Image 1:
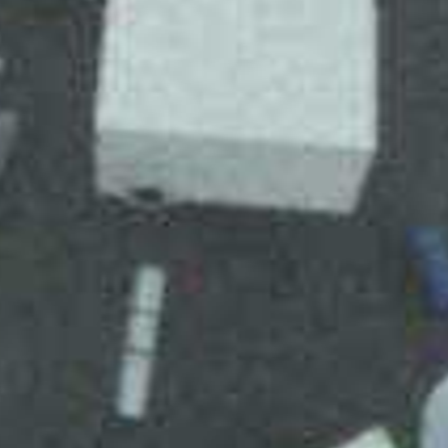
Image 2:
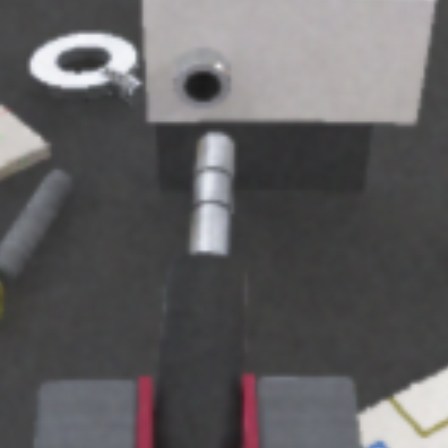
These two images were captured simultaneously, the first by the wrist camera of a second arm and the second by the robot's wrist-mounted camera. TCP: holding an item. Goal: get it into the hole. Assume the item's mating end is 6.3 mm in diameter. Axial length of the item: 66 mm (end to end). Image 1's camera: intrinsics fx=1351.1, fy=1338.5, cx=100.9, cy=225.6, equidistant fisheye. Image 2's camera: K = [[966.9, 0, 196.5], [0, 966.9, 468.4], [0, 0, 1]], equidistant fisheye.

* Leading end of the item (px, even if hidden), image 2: [216, 143]
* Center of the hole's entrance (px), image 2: [202, 86]
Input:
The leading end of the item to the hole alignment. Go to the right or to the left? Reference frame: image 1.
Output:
Left
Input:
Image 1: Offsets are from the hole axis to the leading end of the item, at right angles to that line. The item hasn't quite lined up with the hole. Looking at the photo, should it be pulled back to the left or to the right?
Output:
It should be pulled back to the left.
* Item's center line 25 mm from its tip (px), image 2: [208, 253]
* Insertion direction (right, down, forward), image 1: [0.09, -0.91, 0.41]
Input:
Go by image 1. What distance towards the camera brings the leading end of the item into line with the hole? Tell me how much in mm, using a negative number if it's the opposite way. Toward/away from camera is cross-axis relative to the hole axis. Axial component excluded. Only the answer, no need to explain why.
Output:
3
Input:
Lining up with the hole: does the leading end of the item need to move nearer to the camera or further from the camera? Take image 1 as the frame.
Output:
Nearer
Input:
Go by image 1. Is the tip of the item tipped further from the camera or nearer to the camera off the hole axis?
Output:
Nearer
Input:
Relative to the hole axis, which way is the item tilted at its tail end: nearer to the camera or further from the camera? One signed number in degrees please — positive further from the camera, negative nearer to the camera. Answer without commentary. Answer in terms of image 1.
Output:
7
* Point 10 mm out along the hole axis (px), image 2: [203, 117]
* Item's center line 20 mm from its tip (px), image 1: [137, 370]
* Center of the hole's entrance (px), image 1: [148, 195]
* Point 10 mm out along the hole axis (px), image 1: [144, 242]
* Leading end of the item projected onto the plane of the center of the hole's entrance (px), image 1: [158, 202]
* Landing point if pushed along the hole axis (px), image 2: [214, 98]
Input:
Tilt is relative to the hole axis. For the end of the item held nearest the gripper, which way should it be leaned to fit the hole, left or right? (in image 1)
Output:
right
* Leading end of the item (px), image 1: [152, 269]
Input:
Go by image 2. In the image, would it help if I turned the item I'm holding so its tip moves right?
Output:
No
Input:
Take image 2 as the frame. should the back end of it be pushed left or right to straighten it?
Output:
right
